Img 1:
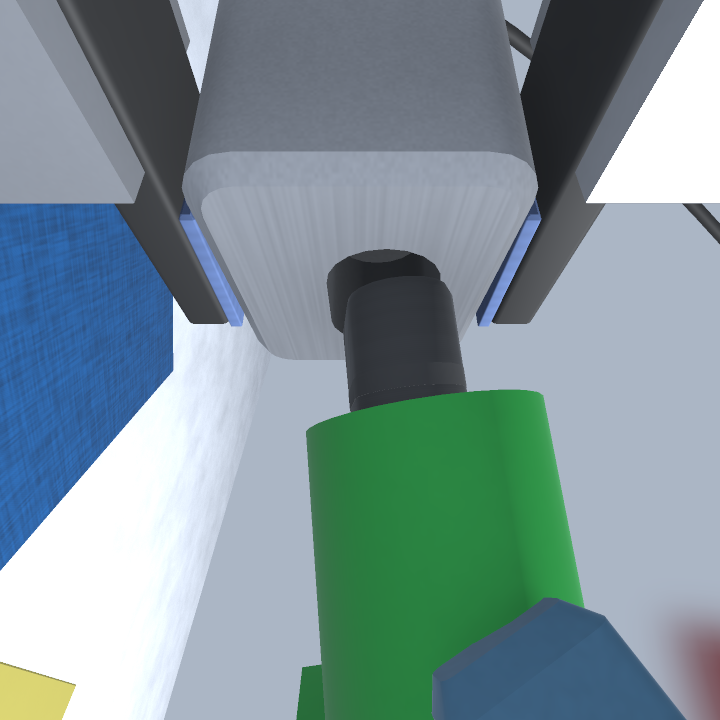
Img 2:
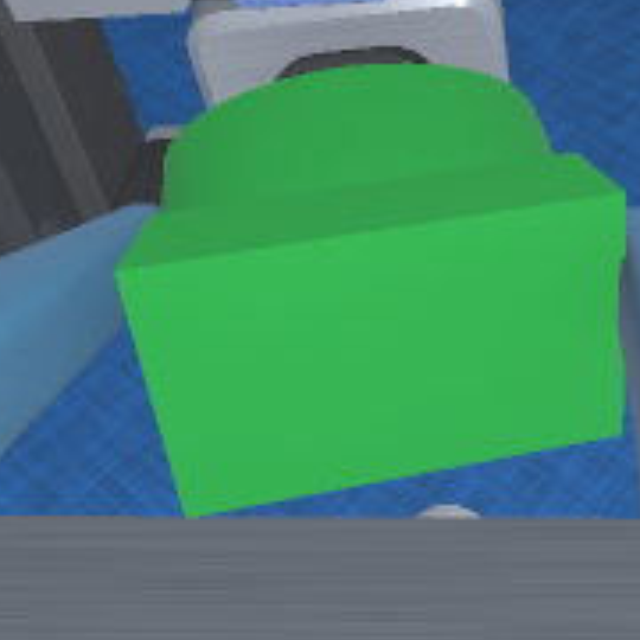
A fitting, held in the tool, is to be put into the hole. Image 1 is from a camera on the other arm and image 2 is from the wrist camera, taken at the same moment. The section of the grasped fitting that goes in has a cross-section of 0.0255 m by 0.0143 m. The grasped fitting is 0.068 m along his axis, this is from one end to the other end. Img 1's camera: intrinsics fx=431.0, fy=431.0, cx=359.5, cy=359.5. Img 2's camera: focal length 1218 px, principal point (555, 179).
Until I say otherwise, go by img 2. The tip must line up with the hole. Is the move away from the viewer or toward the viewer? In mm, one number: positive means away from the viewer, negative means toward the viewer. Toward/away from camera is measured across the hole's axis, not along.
0.9

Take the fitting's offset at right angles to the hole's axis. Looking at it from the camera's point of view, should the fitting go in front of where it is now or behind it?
behind

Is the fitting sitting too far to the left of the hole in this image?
Yes

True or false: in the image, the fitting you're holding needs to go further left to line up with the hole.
False

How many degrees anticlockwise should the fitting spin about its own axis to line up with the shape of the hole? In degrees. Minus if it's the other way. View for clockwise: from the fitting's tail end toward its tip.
4

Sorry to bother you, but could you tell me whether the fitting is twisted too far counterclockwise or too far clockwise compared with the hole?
Clockwise

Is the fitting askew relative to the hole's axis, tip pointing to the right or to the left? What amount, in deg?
left, 7 deg

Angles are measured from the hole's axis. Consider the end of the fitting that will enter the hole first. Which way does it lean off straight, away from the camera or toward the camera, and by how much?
Away from the camera, 8°

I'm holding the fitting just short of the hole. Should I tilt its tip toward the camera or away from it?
Toward the camera.
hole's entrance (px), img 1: (381, 303)
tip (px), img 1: (391, 310)
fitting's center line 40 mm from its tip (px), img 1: (426, 604)
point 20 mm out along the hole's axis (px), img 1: (384, 431)
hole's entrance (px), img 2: (357, 88)
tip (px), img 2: (345, 91)
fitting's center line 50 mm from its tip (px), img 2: (379, 272)
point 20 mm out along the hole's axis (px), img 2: (353, 164)
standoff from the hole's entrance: 2.1 mm
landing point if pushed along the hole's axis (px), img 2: (345, 83)
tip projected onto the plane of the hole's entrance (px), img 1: (391, 297)

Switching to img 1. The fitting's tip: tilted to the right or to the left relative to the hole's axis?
left

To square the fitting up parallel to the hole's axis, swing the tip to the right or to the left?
right
